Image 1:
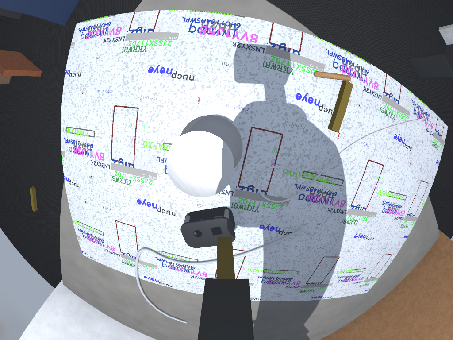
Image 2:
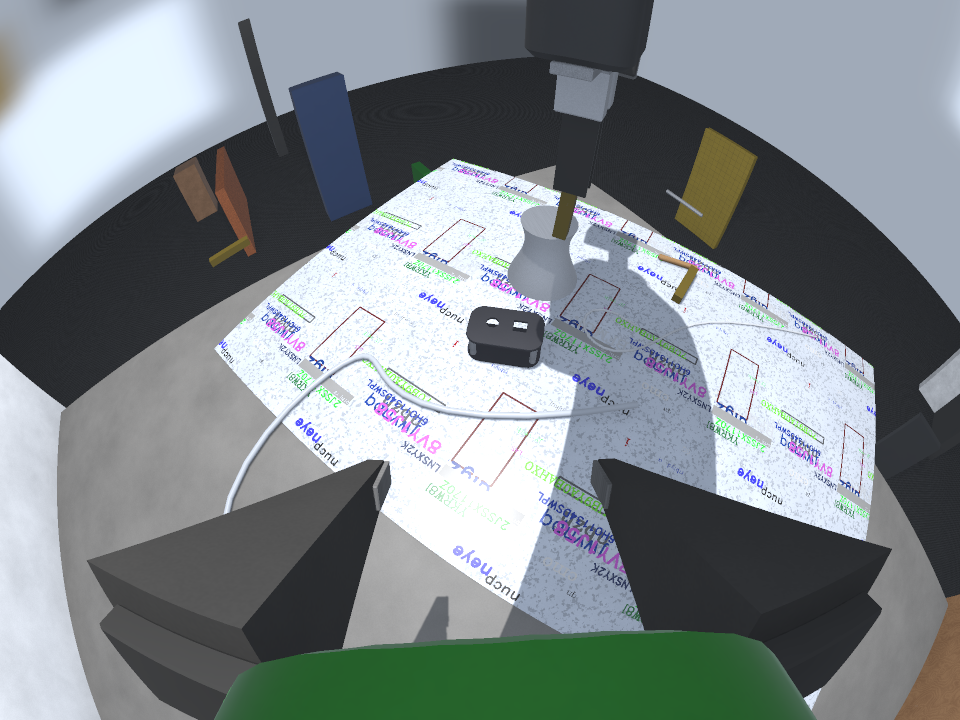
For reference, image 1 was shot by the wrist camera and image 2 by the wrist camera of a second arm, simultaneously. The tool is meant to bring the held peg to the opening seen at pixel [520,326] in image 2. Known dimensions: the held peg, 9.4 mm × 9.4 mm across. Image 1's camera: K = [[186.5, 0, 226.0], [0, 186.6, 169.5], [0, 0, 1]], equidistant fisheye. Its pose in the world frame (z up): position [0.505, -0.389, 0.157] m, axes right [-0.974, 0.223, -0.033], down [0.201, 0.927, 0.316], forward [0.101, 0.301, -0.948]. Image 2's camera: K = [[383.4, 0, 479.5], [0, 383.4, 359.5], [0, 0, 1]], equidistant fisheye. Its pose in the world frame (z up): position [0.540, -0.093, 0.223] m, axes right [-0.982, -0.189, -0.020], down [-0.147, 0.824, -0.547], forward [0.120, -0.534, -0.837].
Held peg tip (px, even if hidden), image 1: [224, 241]
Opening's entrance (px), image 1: [216, 231]
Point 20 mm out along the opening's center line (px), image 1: [214, 243]
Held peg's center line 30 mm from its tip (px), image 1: [225, 275]
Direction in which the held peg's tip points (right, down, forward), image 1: [-0.02, -0.30, 0.95]
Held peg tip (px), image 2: [560, 235]
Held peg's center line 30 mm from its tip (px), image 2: [568, 199]
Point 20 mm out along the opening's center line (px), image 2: [522, 308]
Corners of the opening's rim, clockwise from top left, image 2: [514, 320], [527, 321], [526, 332], [512, 330]
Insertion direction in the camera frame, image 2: [0.02, 0.55, 0.84]
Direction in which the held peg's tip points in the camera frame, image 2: [-0.04, 0.54, 0.84]
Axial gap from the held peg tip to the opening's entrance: 63.0 mm
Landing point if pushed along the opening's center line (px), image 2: [549, 296]
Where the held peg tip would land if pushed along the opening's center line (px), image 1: [227, 199]
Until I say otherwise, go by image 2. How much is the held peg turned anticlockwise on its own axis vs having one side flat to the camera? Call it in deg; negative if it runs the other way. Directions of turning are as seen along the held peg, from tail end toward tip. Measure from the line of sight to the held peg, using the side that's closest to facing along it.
-8.2
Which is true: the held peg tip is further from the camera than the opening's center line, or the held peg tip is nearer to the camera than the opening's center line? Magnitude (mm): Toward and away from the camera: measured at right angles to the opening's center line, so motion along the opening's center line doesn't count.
Further, 35.5 mm
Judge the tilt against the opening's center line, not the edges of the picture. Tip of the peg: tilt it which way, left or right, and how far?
3.5° to the right
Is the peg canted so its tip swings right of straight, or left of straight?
Left
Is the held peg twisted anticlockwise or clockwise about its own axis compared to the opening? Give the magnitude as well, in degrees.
Clockwise, 13.8°
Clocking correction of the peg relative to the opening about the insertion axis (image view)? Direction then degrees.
CCW 13.8 deg
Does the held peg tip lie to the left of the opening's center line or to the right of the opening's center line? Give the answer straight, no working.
Right
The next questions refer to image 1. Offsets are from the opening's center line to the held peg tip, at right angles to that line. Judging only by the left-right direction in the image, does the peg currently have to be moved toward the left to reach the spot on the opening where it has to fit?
Yes
